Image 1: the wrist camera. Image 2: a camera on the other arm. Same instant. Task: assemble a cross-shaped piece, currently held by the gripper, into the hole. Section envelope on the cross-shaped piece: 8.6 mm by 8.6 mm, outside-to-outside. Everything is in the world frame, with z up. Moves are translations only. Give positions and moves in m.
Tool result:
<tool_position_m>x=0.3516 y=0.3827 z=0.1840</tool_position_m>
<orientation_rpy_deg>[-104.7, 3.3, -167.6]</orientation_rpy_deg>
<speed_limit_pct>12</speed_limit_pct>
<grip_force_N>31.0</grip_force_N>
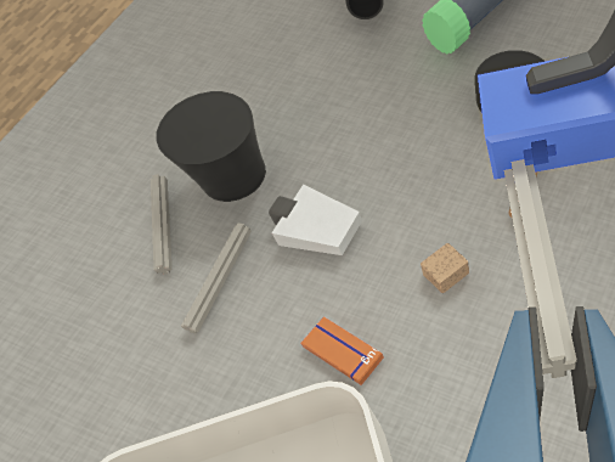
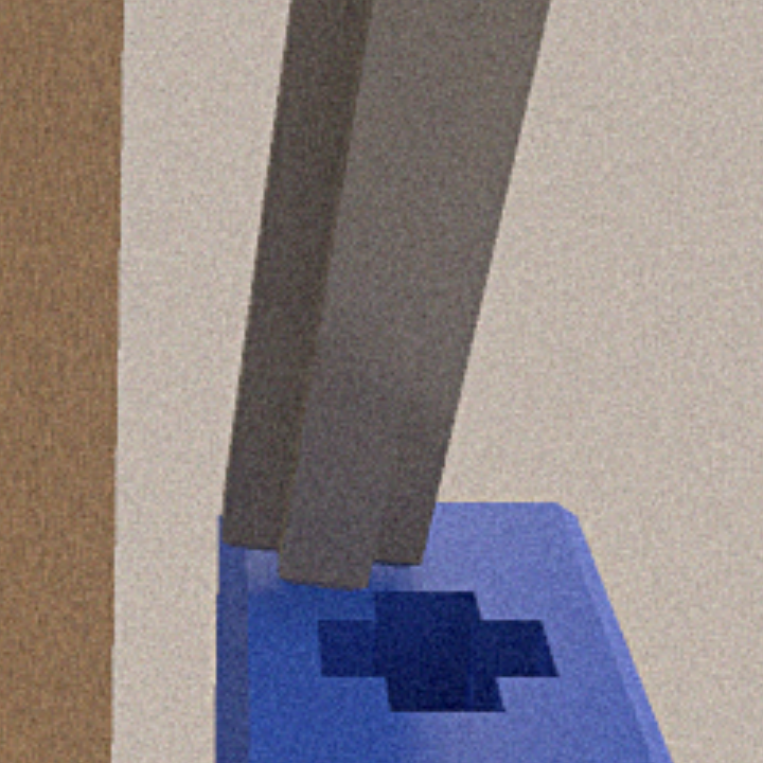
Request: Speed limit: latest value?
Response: 12%

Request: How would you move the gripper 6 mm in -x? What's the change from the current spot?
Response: x=-0.0060 y=0.0000 z=0.0000
